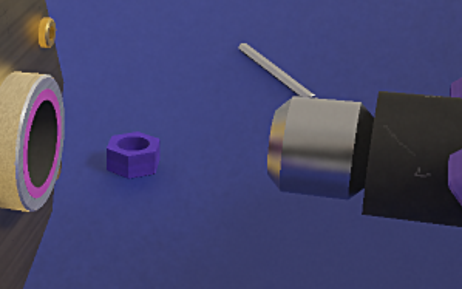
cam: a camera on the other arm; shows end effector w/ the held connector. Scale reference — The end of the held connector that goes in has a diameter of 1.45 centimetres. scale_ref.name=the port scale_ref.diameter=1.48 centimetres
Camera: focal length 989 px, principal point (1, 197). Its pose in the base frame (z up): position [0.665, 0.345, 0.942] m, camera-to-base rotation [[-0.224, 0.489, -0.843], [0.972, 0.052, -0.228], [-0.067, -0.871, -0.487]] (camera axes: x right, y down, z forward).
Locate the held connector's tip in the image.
(272, 142)

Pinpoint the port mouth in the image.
(42, 143)

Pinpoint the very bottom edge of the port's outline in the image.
(37, 187)

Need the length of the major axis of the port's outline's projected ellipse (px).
88

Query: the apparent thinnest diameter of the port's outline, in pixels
29

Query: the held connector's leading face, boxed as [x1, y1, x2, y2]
[267, 109, 278, 175]

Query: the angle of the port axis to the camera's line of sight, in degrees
71

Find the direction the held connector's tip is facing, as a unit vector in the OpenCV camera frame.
[-0.92, -0.13, 0.36]

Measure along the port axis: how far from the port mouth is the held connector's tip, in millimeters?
37.4 mm

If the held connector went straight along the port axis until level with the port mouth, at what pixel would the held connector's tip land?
(41, 118)

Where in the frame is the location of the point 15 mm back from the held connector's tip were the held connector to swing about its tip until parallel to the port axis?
(377, 154)

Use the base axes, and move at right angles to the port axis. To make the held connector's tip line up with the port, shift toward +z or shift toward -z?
-z

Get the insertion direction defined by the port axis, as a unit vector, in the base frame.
[-0.16, -0.99, 0.00]

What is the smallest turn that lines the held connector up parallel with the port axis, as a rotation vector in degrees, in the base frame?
[0, 0, 0]

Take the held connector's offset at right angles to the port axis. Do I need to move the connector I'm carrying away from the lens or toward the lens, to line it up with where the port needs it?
I need to move it away from the lens.

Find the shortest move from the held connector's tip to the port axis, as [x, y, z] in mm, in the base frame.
[0.0, 0.0, -4.8]
